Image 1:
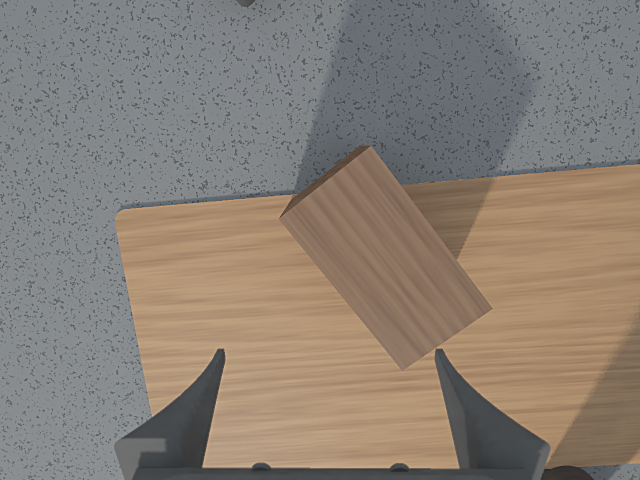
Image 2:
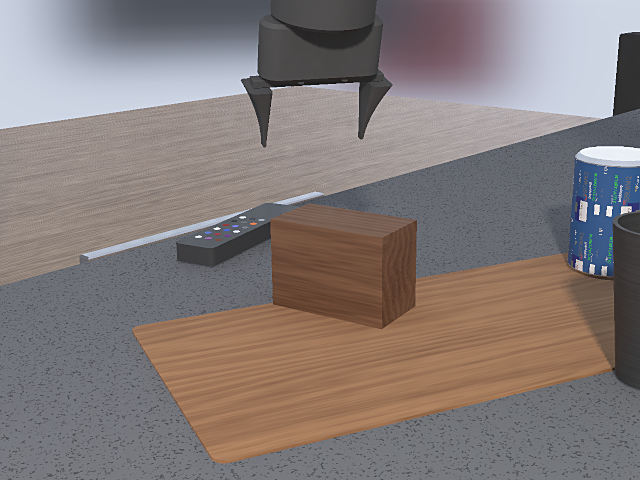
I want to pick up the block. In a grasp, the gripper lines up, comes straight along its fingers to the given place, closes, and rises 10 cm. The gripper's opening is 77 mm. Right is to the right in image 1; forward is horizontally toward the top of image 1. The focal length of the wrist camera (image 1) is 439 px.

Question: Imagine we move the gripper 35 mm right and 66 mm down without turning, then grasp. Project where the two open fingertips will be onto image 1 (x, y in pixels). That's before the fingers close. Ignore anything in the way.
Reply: [322, 294] and [473, 293]

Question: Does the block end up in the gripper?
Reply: No

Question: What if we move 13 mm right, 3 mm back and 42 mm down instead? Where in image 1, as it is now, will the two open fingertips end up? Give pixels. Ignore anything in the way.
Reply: [273, 318] and [440, 317]

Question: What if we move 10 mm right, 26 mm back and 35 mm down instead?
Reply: [266, 371] and [435, 371]
